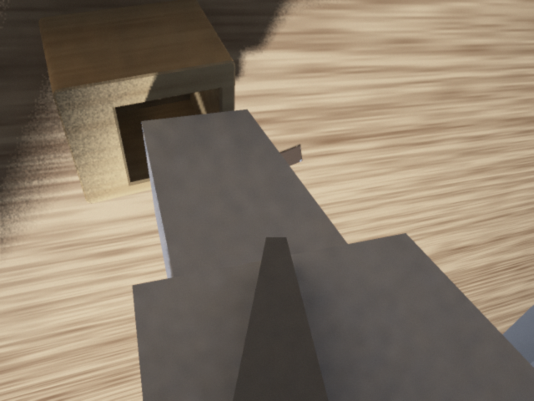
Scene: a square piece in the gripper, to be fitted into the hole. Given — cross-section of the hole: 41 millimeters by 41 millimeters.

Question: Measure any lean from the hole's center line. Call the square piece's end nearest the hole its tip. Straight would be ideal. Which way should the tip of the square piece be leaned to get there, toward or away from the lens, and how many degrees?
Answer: Toward the lens, 19°

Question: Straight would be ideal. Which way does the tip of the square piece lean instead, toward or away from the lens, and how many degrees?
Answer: Away from the lens, 19°

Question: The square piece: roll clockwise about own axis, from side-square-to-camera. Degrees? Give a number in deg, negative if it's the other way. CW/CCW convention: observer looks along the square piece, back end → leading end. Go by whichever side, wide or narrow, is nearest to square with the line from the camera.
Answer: 15

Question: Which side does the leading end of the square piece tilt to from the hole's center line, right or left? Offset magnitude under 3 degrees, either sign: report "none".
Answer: none

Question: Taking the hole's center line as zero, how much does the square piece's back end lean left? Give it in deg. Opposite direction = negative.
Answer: 1

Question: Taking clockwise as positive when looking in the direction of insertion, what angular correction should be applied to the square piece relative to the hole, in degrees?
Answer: -2°

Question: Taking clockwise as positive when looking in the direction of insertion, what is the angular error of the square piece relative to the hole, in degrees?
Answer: 2°

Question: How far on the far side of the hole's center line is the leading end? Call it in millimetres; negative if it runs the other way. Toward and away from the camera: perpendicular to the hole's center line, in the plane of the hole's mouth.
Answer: 2.1

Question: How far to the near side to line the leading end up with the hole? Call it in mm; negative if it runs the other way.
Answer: 2.1

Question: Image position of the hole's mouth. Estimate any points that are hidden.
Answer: (173, 138)

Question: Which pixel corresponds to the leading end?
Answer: (199, 163)

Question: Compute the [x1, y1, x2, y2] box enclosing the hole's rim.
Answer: [115, 89, 220, 184]

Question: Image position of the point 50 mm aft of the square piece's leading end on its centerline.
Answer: (226, 229)

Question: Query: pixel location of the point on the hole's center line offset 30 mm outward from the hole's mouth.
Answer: (194, 189)

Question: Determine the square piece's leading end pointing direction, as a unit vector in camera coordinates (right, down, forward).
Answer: [-0.29, -0.48, 0.83]

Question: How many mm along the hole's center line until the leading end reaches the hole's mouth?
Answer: 16.5 mm

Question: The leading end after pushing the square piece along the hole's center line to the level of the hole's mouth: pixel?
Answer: (188, 136)
